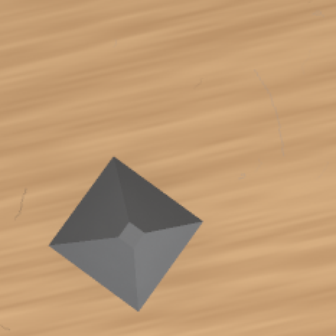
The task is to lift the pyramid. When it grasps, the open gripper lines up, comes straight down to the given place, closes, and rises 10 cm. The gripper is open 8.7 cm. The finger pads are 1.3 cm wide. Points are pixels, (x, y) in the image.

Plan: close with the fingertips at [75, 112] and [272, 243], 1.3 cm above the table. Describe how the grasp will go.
The fingers miss it, and close on air.
